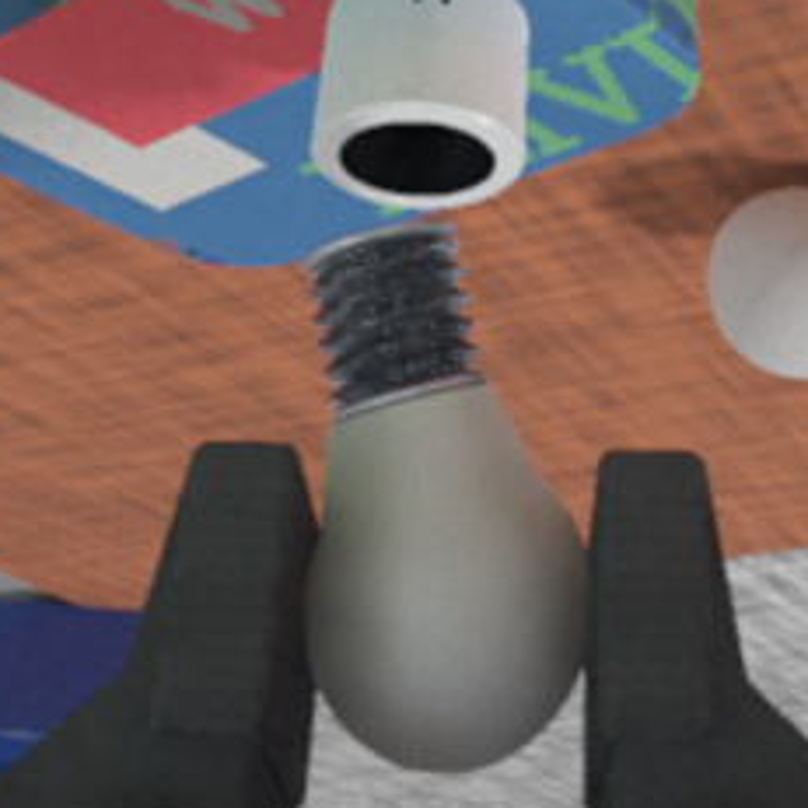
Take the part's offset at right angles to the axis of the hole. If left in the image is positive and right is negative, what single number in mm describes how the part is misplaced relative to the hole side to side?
+2.5 mm

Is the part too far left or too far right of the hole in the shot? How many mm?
Left, 2.5 mm

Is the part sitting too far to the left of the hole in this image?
Yes

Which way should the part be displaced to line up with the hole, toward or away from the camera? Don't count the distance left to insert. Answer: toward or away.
away

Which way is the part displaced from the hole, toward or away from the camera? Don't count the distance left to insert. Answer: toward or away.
toward

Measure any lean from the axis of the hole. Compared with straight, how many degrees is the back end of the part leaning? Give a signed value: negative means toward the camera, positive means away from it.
+15°

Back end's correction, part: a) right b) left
b
